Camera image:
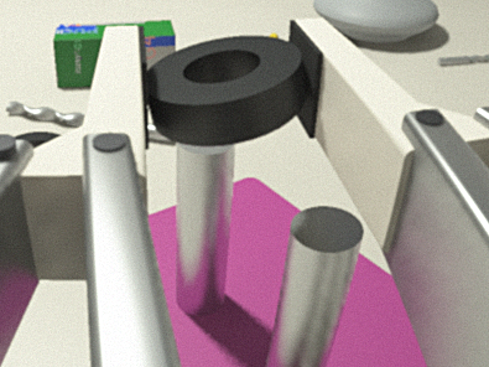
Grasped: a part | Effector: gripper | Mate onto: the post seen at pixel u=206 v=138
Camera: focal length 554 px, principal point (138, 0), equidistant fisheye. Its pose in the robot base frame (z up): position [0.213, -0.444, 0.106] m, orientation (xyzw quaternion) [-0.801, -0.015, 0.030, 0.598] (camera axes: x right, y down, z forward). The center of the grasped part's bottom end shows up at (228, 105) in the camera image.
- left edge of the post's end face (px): (176, 137)
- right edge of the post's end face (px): (235, 139)
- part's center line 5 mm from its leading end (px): (225, 85)
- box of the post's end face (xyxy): [176, 124, 235, 154]
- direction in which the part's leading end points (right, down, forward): [0.22, 0.94, 0.25]
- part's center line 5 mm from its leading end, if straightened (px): (229, 85)
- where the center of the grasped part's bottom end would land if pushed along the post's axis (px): (224, 183)
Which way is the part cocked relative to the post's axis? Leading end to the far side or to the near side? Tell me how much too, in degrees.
0°
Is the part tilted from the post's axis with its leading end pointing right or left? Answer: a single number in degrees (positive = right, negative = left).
11
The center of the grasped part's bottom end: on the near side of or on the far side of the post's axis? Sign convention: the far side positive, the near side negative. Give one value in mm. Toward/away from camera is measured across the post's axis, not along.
-21.3
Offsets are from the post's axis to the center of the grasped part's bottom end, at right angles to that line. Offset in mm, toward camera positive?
21.3 mm
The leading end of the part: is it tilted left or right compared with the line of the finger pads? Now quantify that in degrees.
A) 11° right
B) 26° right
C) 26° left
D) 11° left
A
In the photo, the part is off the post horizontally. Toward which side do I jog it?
The left side
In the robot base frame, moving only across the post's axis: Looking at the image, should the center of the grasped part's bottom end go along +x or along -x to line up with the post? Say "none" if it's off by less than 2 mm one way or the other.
-x
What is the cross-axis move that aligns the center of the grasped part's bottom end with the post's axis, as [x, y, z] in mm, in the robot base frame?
[-3.5, 21.7, 0.0]
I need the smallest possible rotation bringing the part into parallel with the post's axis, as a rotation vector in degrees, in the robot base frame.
[1, 11, 0]
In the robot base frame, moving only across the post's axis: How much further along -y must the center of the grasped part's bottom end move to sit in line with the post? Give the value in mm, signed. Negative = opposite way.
-21.7
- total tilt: 11°
